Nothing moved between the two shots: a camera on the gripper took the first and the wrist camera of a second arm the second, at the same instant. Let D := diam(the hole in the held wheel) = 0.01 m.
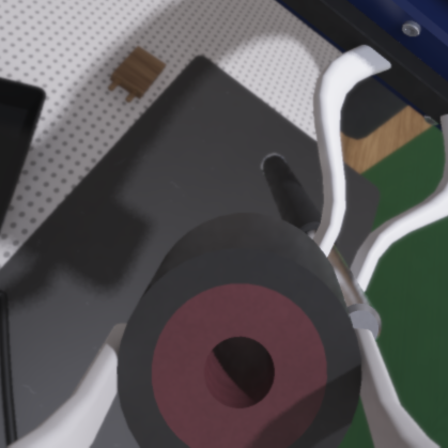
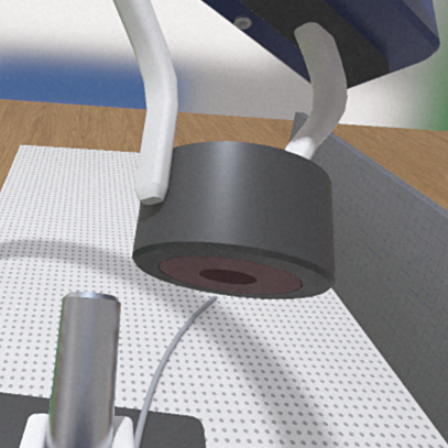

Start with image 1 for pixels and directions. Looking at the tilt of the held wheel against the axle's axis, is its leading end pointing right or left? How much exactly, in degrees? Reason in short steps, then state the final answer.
Leading end at (246, 308)
10 mm back along its center line: (242, 340)
If it were straight, that would be at (249, 341)
The difference has a component of 6.0 px left
At about 6.48 px/mm, that's 6.0 / 6.48 = 0.9 mm
Its tail end leans asin(0.9 / 10) = 5° that way, so its leading end points right
Answer: right, 5°
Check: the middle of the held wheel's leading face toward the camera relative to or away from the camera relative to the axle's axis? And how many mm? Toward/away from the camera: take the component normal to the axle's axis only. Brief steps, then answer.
Image 1: leading end at (246, 308), axle at (359, 329)
Image 2: leading end at (227, 277), axle at (92, 295)
Let g be the gap along the axis, d the offset away from image 1's camera, and s the offset to the right in image 1
s ≈ -18.9 mm
In image 1 it looks -11.9 mm out along the axis: 0.55 g + 0.82 d + 0.13 s = -11.9
In image 2 it looks 4.9 mm out along the axis: 0.99 g - 0.07 d + 0.09 s = 4.9
Solving: g = 5.6 mm, d = -15.3 mm
Answer: toward, 15.3 mm
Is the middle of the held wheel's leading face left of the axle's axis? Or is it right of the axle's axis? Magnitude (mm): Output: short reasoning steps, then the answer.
Leading end at (246, 308), axle at (359, 329)
Gap along the axis ≈ 5.7 mm
Pushed straight on, it lands at (244, 292)
Its miss has a component of 98.0 px left
Scale that way ≈ 5.19 px/mm
Offset = 98.0 / 5.19 = 18.9 mm
Answer: left, 18.9 mm
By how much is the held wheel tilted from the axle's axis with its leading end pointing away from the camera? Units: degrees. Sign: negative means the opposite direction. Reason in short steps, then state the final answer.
Leading end at (246, 308)
10 mm back along its center line: (242, 340)
If it were straight, that would be at (249, 341)
The difference has a component of 3.3 px toward the camera
At about 6.23 px/mm, that's 3.3 / 6.23 = 0.5 mm
Its tail end leans asin(0.5 / 10) = 3° that way, so its leading end points away from the camera
Answer: 3
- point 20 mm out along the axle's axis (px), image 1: (398, 403)
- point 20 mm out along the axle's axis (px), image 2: (103, 176)
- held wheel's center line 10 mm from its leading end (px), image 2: (231, 222)
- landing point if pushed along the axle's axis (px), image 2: (228, 310)
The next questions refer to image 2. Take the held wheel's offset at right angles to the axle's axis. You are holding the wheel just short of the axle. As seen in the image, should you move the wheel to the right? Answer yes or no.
No
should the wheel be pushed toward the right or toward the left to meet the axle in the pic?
toward the left
